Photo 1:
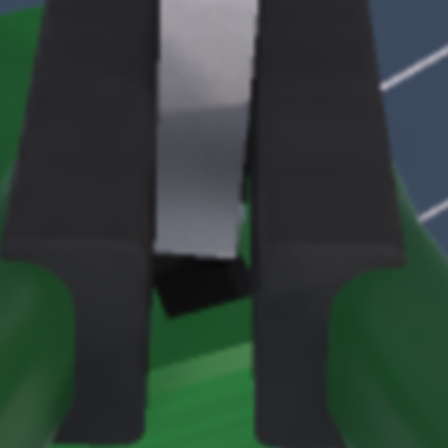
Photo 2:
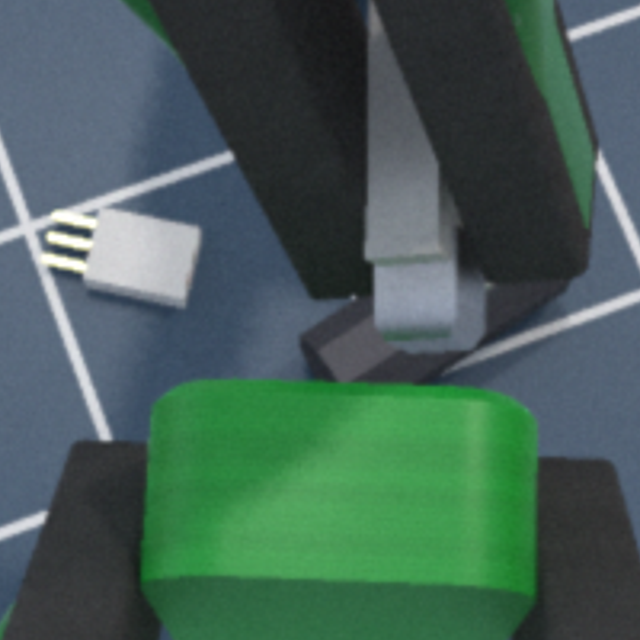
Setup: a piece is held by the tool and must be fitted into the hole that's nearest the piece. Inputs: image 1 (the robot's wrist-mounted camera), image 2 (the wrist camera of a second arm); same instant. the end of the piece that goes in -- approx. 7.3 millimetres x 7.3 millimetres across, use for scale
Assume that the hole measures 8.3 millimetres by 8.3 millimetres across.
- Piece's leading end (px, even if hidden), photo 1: (198,224)
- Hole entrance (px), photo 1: (198,269)
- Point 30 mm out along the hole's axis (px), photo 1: (202,19)
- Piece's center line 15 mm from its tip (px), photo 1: (205,119)
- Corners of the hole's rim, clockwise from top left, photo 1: (136,246), (227,221), (261,294), (167,320)
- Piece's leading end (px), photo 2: (429,345)
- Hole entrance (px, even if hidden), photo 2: (427,414)
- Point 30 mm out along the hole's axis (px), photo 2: (436,83)
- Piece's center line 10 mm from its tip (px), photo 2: (430,229)
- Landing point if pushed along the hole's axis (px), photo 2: (427,414)
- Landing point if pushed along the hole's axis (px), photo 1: (197,269)
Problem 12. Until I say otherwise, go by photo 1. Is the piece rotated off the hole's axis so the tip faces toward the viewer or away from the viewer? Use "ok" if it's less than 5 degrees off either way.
Away
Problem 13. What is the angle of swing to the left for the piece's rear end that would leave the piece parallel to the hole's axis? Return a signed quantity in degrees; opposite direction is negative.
1
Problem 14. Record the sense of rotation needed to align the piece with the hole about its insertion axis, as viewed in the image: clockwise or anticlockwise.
anticlockwise
